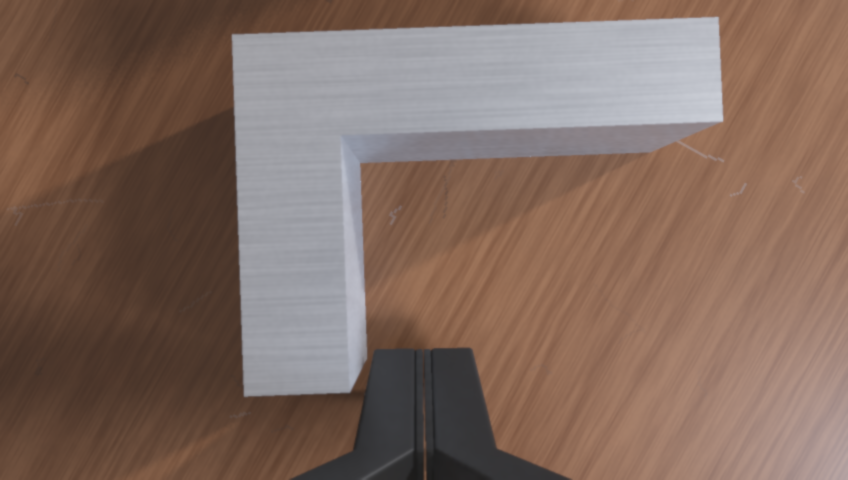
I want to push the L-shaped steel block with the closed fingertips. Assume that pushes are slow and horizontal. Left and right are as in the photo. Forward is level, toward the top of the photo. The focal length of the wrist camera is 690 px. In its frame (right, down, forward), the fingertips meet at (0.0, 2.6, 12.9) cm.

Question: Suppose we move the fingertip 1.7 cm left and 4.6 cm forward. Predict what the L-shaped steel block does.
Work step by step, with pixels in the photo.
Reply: The push goes from (423, 380) to (333, 136).
In the photo, it goes mostly up.
The center of mass is at (415, 157). Projected to the push's height, it's at (415, 164).
The push's line passes left of the center of mass.
Pushing up, left of the center of mass, turns it clockwise.
Answer: It slides, and turns clockwise by about 40° (seen from above).

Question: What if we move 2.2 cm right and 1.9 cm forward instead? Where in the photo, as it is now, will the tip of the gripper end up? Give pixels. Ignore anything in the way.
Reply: (541, 281)

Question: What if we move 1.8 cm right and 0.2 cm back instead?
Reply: (521, 392)

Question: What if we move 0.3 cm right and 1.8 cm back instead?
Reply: (440, 479)

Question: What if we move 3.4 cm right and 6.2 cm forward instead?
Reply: (604, 52)
